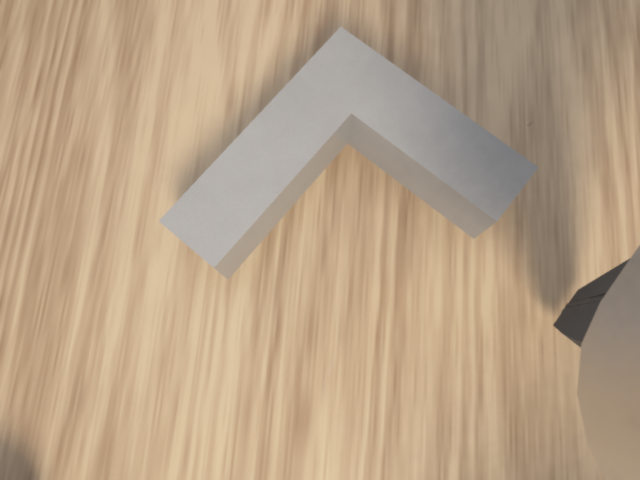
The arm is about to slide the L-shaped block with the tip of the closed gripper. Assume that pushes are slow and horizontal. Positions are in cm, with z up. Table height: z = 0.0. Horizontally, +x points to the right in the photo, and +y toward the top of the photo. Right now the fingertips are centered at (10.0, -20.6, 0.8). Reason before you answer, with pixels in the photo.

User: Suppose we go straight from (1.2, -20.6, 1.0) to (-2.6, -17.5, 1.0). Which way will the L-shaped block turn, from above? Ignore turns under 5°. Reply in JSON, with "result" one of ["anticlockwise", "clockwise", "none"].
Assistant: Center of mass: (343, 154)
Path: (313, 315) to (205, 224)
Looking along the push, its line passes 5.1 cm left of the center of mass.
Pushing on the left turns it clockwise.
Answer: {"result": "clockwise"}
